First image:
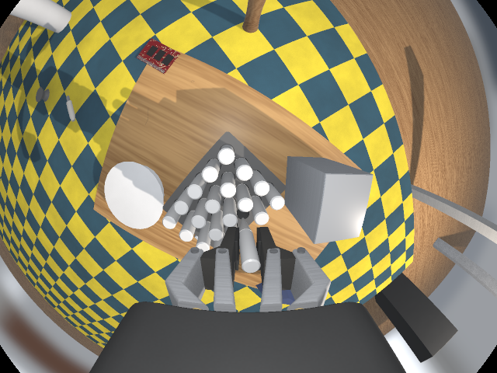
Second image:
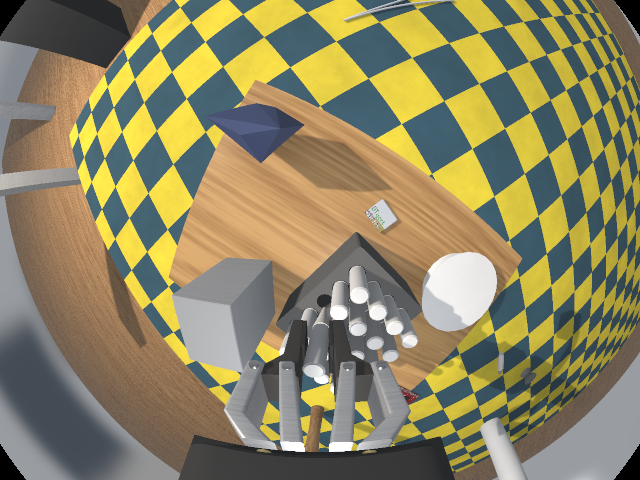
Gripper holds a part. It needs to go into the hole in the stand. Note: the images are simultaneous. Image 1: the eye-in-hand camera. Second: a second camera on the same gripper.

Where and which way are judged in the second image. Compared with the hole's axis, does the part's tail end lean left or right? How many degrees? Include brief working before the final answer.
Tip at (324, 308)
50 mm back along its center line: (317, 352)
If it were straight, that would be at (317, 352)
The difference has a component of 0.0 px left
At about 1.83 px/mm, that's 0.0 / 1.83 = 0.0 mm
Its tail end leans asin(0.0 / 50) = 0° that way
=> 0°
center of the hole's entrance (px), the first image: (242, 213)
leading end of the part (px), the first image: (242, 218)
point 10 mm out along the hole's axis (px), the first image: (243, 218)
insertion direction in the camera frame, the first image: [-0.10, -0.29, 0.95]
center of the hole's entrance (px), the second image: (325, 301)
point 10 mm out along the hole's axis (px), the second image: (323, 307)
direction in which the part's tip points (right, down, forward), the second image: [0.10, -0.23, 0.97]
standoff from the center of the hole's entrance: 10.7 mm
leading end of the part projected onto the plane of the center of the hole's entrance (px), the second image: (325, 301)
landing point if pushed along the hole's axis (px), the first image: (242, 213)
